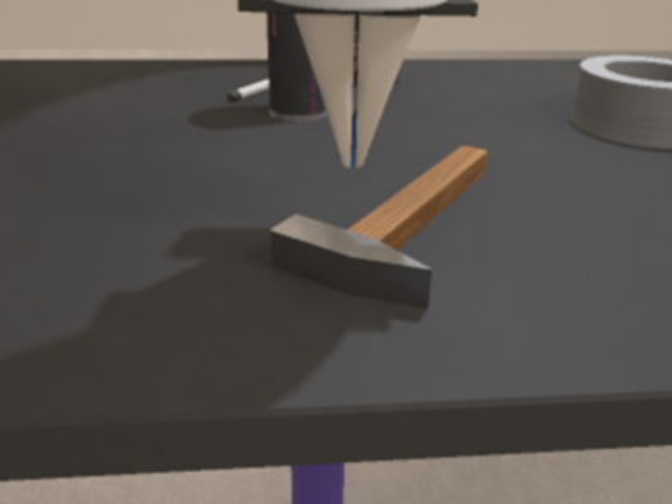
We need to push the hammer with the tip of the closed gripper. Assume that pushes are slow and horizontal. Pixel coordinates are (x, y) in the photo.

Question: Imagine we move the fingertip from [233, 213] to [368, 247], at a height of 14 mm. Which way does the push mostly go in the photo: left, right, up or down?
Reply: right

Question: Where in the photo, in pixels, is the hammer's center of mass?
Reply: [349, 250]

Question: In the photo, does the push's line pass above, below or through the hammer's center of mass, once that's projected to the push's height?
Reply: Through it

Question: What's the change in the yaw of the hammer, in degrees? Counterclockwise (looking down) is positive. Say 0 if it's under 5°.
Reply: 0
